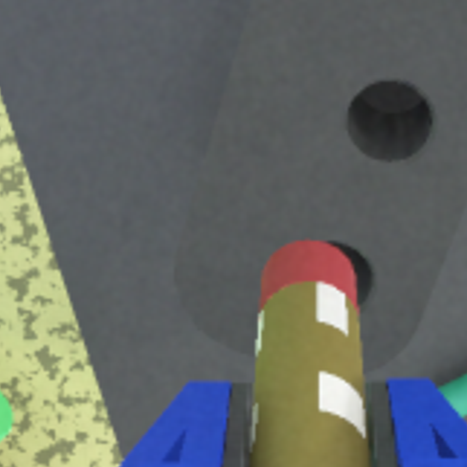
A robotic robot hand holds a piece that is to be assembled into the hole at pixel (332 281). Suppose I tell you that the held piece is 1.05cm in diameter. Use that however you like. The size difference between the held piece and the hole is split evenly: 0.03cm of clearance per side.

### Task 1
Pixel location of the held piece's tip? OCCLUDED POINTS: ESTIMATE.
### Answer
(308, 280)
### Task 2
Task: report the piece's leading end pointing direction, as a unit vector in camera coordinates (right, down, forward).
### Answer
[-0.03, -0.40, 0.92]
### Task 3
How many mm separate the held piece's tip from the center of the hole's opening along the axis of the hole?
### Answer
26.9 mm
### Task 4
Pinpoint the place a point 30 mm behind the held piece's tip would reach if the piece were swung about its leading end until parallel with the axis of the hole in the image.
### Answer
(278, 431)
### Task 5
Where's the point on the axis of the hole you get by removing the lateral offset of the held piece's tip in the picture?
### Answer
(315, 386)
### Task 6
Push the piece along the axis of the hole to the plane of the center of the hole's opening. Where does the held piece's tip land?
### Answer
(326, 187)
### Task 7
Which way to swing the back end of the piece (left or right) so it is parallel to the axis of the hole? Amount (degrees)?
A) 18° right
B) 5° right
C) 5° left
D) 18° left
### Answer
C
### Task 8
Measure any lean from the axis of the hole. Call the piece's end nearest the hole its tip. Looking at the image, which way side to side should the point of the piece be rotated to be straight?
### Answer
Right
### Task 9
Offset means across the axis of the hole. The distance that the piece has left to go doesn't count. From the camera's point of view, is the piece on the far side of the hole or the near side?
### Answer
The near side
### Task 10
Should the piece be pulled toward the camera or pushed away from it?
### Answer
pushed
